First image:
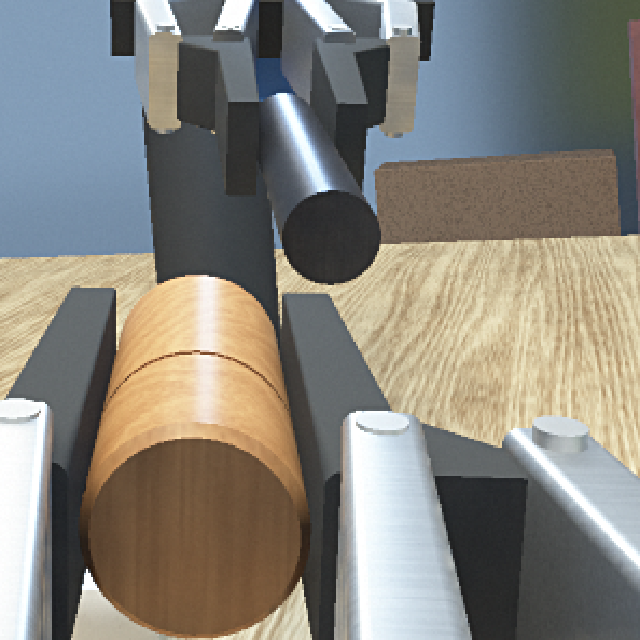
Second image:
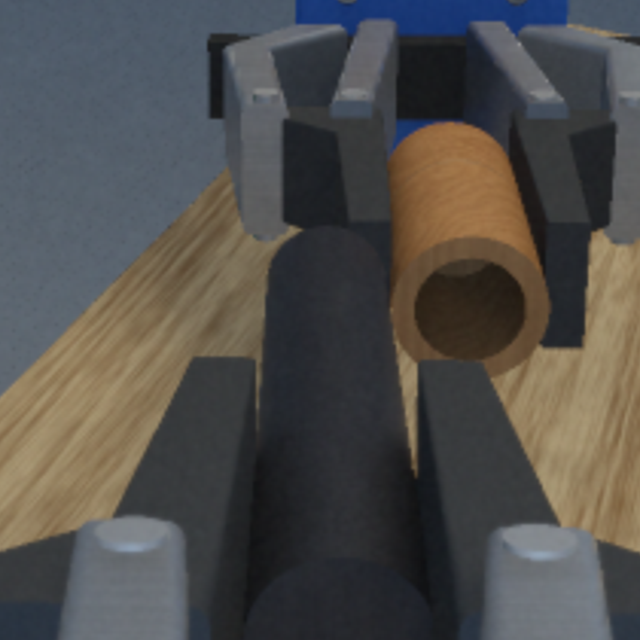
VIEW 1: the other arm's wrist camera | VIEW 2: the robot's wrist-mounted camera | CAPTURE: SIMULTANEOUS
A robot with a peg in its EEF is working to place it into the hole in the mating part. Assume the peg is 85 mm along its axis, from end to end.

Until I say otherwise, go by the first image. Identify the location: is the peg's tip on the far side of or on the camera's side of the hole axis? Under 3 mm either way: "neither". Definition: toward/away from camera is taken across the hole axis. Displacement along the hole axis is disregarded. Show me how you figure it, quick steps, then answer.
The first image: tip at (331, 238), hole at (197, 352)
The second image: tip at (326, 282), hole at (470, 310)
Let g be the gap along the axis, d the offset away from the first image's camera, and s the offset to the right in the first image
s ≈ 21.9 mm
In the first image it looks 17.6 mm out along the axis: 0.32 g - 0.93 d + 0.2 s = 17.6
In the second image it looks -6.3 mm out along the axis: 0.41 g + 0.84 d - 0.36 s = -6.3
Solving: g = 19.3 mm, d = -7.6 mm
Answer: Camera's side
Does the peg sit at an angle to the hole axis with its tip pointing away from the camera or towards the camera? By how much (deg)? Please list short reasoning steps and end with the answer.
Tip at (331, 238)
50 mm back along its center line: (299, 162)
If it were straight, that would be at (304, 179)
The difference has a component of 17.5 px towards the camera
At about 5.12 px/mm, that's 17.5 / 5.12 = 3.4 mm
Its rear end leans asin(3.4 / 50) = 4° that way, so its tip points away from the camera
Answer: Away, 4 degrees
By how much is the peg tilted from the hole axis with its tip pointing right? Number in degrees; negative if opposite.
0
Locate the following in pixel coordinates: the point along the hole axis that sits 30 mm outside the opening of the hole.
(199, 293)
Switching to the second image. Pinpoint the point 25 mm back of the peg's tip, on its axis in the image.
(329, 356)
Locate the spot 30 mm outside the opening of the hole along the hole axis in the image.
(487, 409)
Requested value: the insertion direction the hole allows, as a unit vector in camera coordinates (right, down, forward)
[0.04, -0.34, 0.94]
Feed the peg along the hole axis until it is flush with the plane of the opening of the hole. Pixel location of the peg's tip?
(327, 227)
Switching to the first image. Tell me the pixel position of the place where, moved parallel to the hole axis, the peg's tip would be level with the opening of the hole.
(346, 271)
